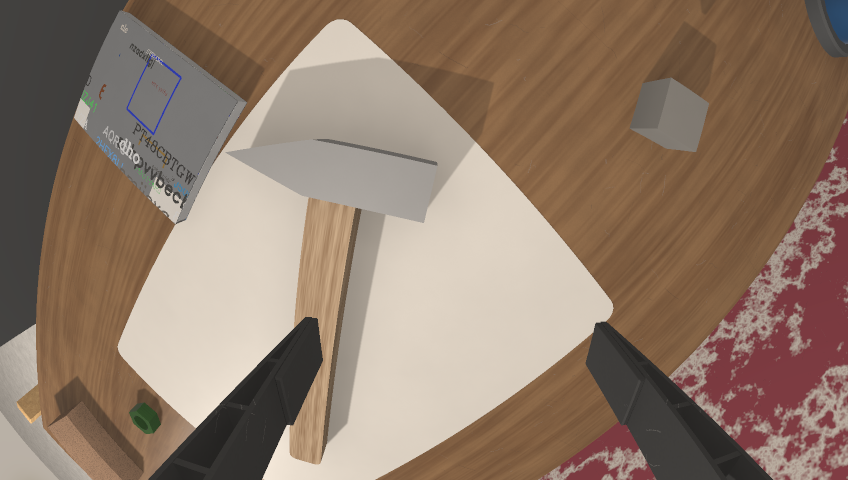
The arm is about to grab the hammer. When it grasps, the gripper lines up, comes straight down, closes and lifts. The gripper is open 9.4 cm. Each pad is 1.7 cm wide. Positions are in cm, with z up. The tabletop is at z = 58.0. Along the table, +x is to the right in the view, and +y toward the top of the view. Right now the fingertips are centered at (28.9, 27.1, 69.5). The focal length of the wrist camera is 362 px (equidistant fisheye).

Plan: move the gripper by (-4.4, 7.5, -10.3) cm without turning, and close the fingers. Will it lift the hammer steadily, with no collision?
No

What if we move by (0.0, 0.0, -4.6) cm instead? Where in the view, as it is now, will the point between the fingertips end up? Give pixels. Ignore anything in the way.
(452, 290)

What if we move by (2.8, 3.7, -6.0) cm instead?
(514, 203)

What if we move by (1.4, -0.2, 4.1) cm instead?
(525, 439)

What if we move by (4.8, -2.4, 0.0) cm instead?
(579, 392)

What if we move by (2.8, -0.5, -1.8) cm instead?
(527, 331)

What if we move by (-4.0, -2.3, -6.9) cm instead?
(374, 311)

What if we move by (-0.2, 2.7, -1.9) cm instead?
(452, 251)

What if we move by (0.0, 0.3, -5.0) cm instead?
(452, 280)
